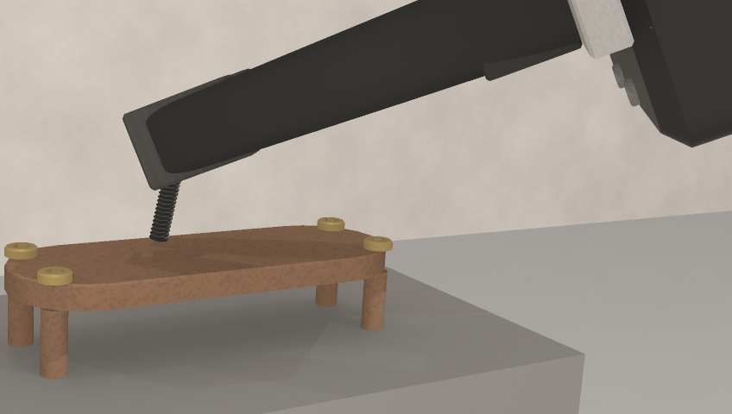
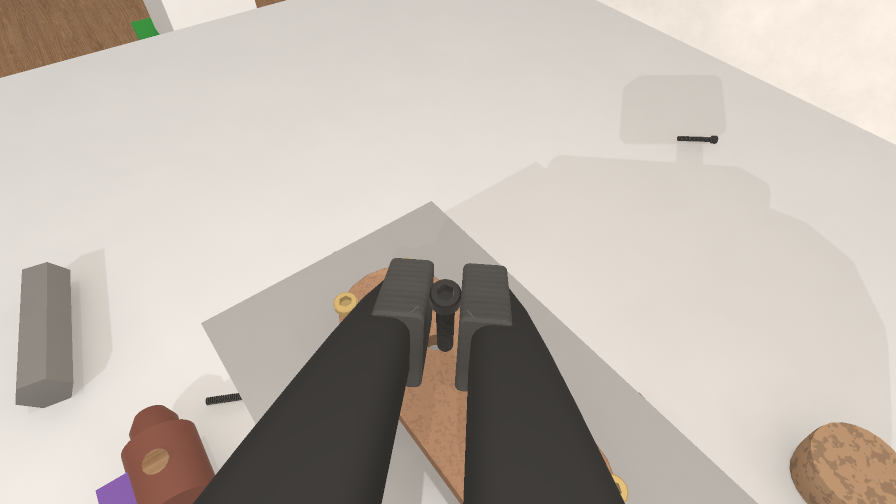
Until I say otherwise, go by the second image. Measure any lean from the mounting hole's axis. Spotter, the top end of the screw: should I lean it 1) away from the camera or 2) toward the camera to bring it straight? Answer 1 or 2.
1
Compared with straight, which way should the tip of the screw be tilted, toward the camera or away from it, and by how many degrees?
Toward the camera, 11°
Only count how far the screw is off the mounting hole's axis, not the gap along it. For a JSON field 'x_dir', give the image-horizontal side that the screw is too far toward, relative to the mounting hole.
right
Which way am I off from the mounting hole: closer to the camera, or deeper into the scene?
Closer to the camera.
